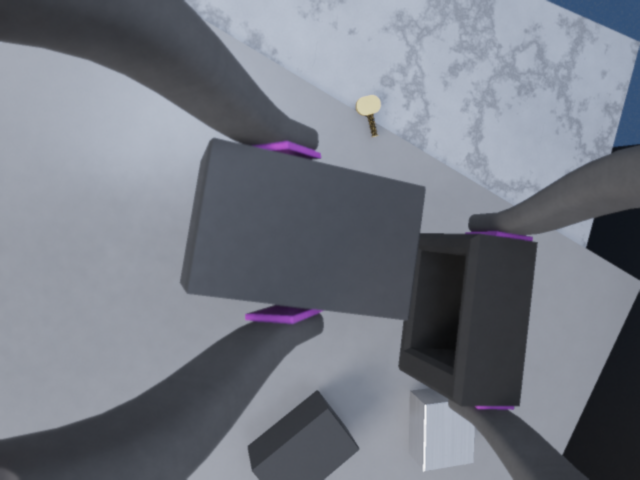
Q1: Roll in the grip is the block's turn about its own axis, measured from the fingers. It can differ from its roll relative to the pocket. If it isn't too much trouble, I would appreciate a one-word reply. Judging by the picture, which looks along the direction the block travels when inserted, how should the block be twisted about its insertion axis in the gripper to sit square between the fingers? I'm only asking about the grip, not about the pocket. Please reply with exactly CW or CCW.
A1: CW
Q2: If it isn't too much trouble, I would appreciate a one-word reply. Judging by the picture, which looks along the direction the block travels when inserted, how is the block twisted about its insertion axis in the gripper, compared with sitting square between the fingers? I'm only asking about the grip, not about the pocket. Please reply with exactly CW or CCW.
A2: CCW
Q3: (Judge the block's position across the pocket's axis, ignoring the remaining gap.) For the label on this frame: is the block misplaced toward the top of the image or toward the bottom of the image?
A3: Top
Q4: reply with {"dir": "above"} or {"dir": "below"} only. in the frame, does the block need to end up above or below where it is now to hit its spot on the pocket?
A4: {"dir": "below"}
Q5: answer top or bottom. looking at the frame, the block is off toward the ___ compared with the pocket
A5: top
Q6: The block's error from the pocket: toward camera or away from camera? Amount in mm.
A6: Toward camera, 20 mm.
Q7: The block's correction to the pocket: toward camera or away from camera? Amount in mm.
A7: Away from camera, 20 mm.
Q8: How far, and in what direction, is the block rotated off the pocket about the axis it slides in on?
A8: 3 degrees counterclockwise
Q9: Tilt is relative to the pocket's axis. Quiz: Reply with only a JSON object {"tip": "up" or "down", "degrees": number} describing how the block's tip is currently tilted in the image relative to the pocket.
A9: {"tip": "down", "degrees": 3}
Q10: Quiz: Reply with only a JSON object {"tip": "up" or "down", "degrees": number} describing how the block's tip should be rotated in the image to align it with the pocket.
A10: {"tip": "up", "degrees": 3}
